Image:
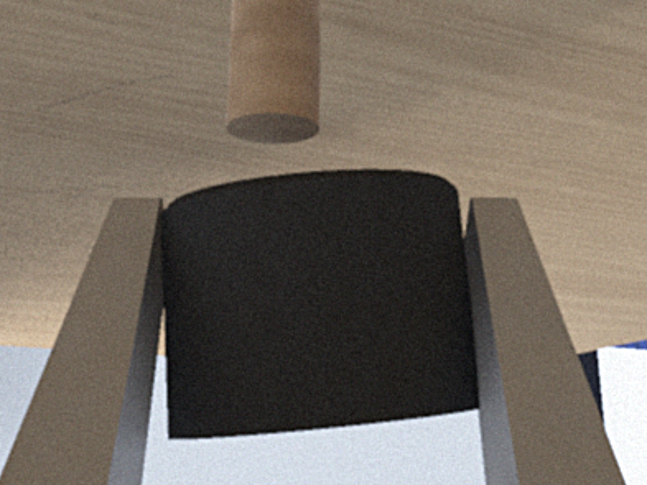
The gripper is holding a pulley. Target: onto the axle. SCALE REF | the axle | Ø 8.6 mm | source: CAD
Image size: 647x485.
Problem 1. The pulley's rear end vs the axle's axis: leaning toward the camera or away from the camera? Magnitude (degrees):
6.7° away

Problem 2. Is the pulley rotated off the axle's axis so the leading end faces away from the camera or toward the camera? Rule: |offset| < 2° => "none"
Toward

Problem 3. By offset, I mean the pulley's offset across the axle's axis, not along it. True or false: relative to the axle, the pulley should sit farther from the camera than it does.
True

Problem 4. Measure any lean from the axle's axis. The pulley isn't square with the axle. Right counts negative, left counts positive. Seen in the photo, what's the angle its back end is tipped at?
-5.0°

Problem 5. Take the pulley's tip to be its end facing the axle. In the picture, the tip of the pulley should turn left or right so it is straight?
right
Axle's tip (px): [273, 129]
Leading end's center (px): [310, 196]
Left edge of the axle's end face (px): [226, 128]
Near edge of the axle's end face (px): [272, 112]
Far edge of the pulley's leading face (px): [306, 218]
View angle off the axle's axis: 70.4°
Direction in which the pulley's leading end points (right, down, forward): [-0.09, -0.95, 0.30]
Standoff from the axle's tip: 7 mm
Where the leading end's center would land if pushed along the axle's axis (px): [311, 126]
